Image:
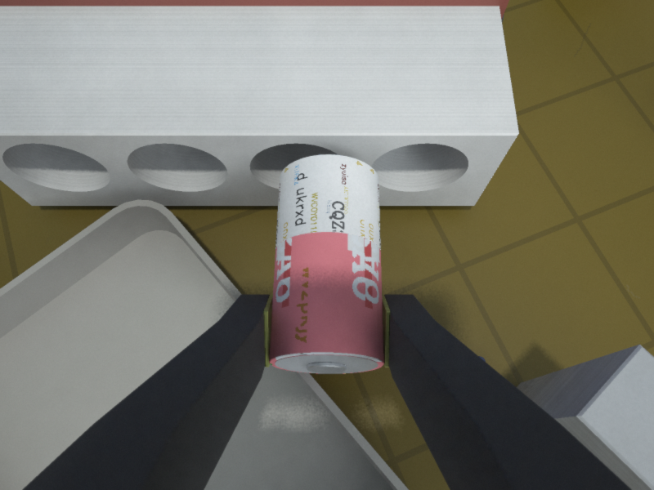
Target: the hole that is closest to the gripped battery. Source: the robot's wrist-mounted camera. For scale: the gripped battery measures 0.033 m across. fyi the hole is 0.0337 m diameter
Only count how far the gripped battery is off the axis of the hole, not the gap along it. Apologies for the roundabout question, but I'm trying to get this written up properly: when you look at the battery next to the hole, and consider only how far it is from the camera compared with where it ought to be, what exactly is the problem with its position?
It's too close to the camera

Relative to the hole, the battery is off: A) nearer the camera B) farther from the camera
A

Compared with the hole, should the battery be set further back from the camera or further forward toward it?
Further back

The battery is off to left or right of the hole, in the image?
Right

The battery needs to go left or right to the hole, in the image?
Left

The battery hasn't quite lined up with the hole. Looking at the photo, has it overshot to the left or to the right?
It has overshot to the right.

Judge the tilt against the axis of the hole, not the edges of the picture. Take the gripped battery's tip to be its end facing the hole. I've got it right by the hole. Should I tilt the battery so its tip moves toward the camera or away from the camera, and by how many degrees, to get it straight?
Tip toward the camera, 1.9°

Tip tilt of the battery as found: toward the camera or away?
As found, the tip is tilted 1.9° away from the camera.
